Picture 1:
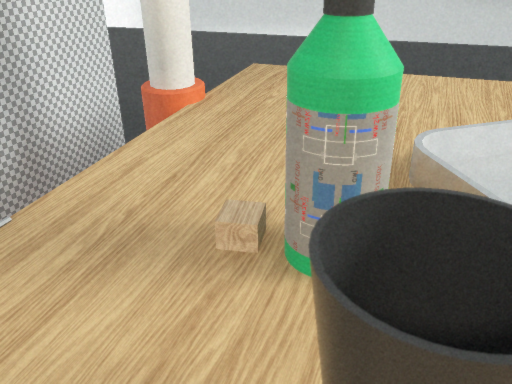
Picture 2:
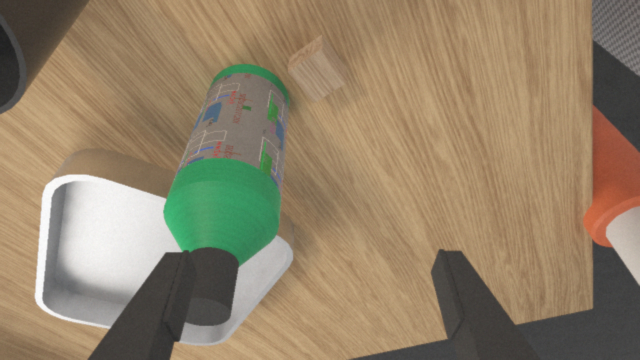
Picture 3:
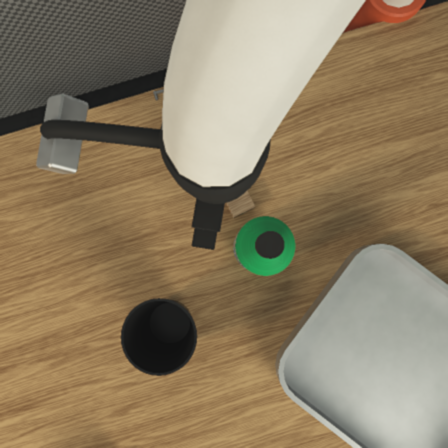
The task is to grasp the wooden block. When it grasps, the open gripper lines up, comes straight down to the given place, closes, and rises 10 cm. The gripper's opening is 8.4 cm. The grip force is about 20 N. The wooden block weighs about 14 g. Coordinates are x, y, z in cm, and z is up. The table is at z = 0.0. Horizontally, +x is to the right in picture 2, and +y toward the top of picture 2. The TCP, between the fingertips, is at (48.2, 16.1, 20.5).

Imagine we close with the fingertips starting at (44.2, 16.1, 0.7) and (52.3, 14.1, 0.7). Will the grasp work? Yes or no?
No
